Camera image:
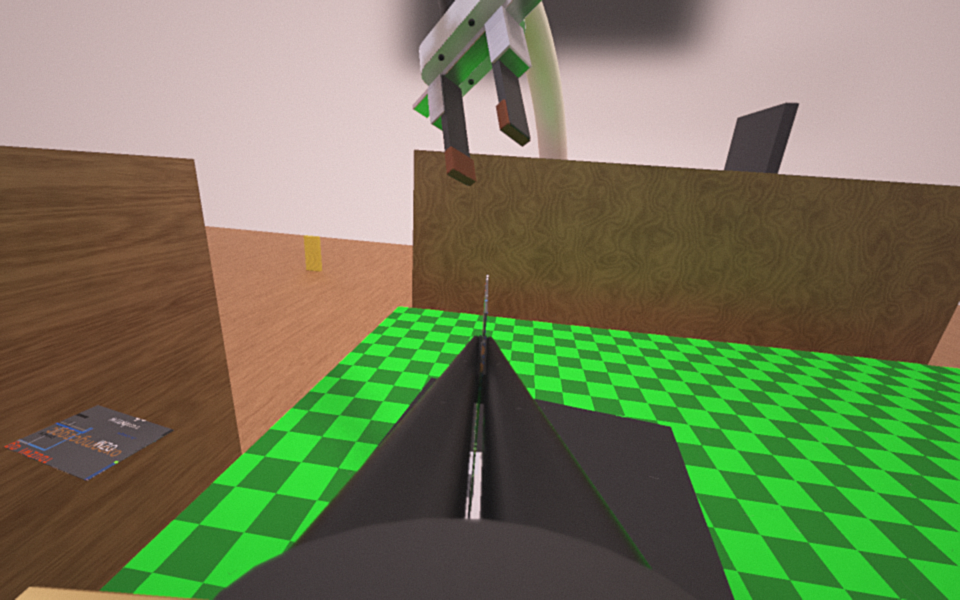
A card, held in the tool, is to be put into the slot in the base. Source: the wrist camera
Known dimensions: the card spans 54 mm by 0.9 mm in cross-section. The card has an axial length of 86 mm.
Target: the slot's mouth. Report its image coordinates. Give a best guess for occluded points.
(468, 518)
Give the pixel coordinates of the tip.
(473, 463)
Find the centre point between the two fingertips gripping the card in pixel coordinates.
(482, 348)
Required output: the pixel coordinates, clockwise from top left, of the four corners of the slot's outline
(469, 478), (472, 478), (467, 571), (463, 571)
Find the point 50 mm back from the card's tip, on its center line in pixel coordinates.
(480, 369)
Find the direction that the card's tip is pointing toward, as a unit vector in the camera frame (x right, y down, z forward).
[-0.07, 0.95, 0.30]
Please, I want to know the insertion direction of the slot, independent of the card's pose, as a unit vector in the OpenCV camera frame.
[-0.07, 0.95, 0.31]
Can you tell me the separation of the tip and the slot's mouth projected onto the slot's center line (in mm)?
34.8 mm
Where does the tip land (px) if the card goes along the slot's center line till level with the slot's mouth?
(468, 519)
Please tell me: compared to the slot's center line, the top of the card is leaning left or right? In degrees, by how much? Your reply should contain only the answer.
0°
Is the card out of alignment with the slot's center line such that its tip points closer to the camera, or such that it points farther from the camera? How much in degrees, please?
closer, 1°
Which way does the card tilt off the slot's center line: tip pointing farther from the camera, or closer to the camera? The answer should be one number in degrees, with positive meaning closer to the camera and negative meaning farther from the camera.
1
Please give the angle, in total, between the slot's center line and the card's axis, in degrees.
1°
